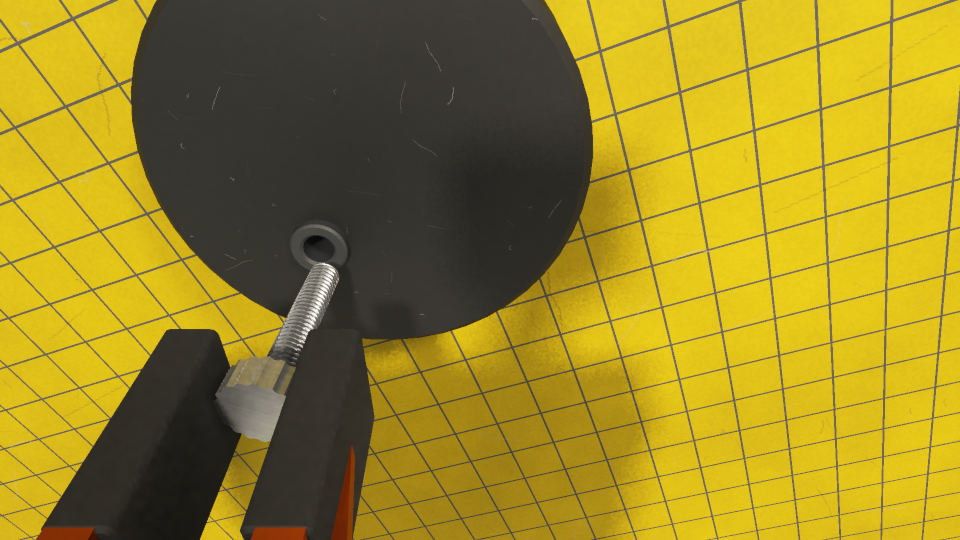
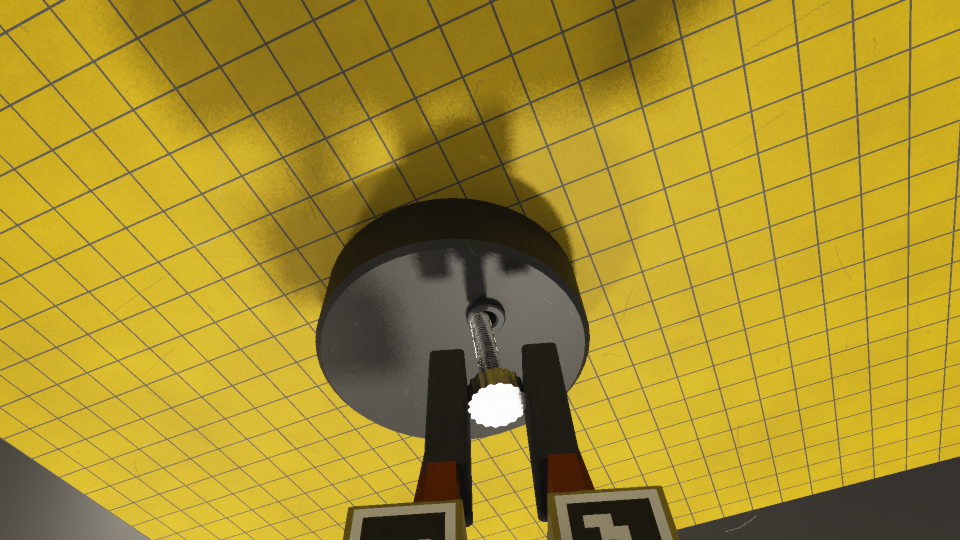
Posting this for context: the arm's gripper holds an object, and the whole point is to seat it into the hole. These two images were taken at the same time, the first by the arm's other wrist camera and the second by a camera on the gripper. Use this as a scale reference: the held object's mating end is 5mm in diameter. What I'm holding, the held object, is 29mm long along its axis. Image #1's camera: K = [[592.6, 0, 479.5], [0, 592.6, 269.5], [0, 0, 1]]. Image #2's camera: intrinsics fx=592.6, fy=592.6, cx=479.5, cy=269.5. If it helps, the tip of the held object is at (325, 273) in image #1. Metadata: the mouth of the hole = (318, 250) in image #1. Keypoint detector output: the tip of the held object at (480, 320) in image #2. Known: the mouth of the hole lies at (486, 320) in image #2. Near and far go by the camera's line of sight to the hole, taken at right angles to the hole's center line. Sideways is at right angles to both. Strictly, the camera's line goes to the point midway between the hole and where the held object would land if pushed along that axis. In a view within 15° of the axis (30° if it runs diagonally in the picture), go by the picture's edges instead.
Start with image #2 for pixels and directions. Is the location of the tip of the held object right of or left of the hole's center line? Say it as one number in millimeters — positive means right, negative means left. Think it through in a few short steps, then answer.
Tip at (480, 320), hole at (486, 320)
Gap along the axis ≈ 2.9 mm
Pushed straight in, it lands at (479, 312)
Its miss has a component of 6.0 px left
Scale that way ≈ 4.03 px/mm
Offset = 6.0 / 4.03 = 1.5 mm
Answer: -1.5
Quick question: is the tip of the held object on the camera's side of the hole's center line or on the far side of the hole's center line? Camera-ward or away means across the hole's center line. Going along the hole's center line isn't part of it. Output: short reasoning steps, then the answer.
Image #2: tip at (480, 320), hole at (486, 320)
Image #1: tip at (325, 273), hole at (318, 250)
Let g be the gap along the axis, d the offset away from image #2's camera, and s the offset to the right in image #2
s ≈ -1.5 mm
In image #2 it looks -0.2 mm out along the axis: 0.66 g + 0.75 d + 0.01 s = -0.2
In image #1 it looks 3.1 mm out along the axis: 0.57 g - 0.72 d + 0.38 s = 3.1
Solving: g = 2.9 mm, d = -2.8 mm
Answer: camera's side
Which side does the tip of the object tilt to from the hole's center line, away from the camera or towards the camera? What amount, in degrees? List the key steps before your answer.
Tip at (480, 320)
20 mm back along its center line: (491, 374)
If it were straight, that would be at (484, 381)
The difference has a component of 5.2 px towards the camera
At about 3.25 px/mm, that's 5.2 / 3.25 = 1.6 mm
Its back end leans asin(1.6 / 20) = 5° that way, so its tip points away from the camera
Answer: 5° away
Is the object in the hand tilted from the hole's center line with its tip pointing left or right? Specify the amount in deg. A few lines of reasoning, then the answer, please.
Tip at (480, 320)
20 mm back along its center line: (491, 374)
If it were straight, that would be at (484, 381)
The difference has a component of 7.7 px right
At about 4.66 px/mm, that's 7.7 / 4.66 = 1.7 mm
Its back end leans asin(1.7 / 20) = 5° that way, so its tip points left
Answer: 5° left
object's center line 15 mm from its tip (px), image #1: (295, 336)
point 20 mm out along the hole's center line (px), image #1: (285, 325)
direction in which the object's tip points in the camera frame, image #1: [0.09, -0.62, 0.78]
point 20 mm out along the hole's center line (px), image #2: (490, 379)
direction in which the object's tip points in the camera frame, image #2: [-0.12, -0.52, 0.85]
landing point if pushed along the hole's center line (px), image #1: (329, 264)
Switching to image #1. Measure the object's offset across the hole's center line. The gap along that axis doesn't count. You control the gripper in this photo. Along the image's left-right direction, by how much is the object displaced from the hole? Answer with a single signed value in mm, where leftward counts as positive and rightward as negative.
-2.6 mm
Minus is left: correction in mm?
-2.6 mm
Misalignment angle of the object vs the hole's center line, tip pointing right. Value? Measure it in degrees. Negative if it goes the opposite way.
2
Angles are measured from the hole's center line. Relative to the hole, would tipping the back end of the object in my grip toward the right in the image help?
Yes
